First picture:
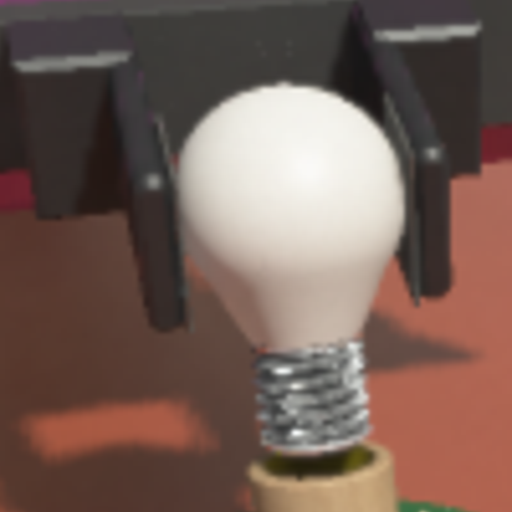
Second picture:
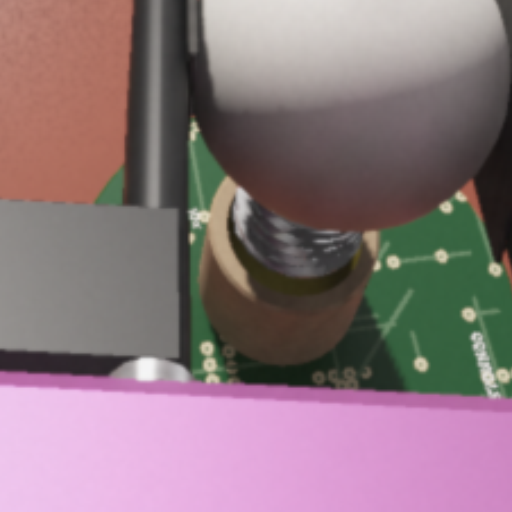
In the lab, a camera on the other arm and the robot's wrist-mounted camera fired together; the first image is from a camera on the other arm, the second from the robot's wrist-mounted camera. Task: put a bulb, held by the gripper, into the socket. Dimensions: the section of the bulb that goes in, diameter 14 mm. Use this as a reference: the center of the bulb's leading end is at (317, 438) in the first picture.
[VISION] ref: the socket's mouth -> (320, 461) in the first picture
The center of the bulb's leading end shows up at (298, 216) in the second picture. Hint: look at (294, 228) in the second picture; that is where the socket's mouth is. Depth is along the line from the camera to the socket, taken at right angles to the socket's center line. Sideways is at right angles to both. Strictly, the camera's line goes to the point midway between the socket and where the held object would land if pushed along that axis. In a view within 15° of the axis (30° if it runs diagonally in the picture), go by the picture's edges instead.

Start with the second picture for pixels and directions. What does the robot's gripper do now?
It's lined up and straight, so slide it straight in.
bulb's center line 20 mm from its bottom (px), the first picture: (300, 286)
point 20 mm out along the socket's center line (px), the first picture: (302, 309)
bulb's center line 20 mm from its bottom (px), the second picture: (326, 123)
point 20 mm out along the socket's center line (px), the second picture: (321, 139)
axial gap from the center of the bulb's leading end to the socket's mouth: 0.0030 m
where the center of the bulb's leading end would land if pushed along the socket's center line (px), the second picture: (294, 228)
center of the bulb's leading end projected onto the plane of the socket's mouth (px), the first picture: (320, 461)
